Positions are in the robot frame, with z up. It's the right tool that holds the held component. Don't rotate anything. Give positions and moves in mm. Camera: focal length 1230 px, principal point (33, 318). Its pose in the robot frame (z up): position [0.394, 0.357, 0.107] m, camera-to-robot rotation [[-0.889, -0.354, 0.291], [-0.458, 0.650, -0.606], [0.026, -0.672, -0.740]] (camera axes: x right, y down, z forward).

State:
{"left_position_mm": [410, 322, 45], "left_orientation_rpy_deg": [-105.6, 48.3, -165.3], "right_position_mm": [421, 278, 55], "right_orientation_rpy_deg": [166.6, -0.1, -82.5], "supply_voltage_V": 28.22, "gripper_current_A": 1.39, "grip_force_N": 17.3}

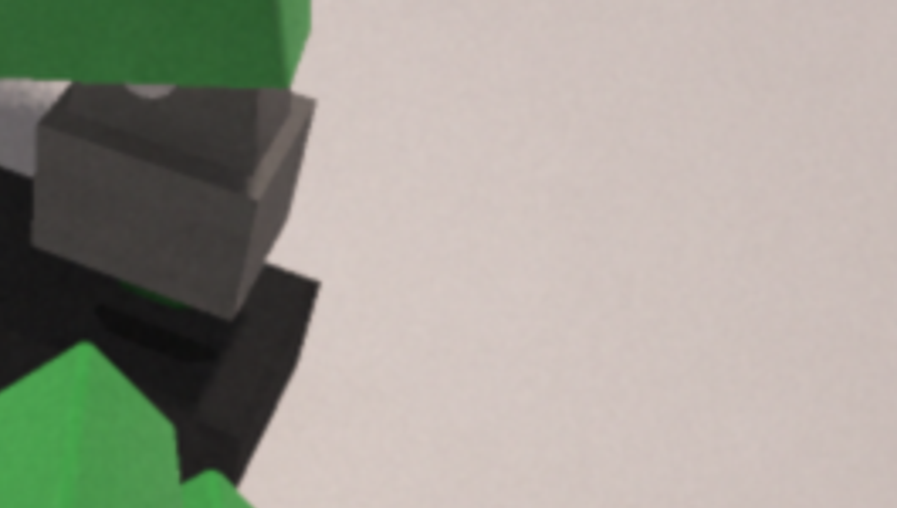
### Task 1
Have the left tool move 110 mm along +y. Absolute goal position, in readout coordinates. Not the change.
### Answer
[410, 432, 45]

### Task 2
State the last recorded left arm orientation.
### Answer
[-105.6, 48.3, -165.3]

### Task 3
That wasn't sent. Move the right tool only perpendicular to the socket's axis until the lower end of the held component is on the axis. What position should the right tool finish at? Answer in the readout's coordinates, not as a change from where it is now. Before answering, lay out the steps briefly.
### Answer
Now at [421, 278, 55]
Move by [-1, 0, 0]
x: 421 - 1 = 420
y: 278 + 0 = 278
z: 55 + 0 = 55
Answer: [420, 278, 55]
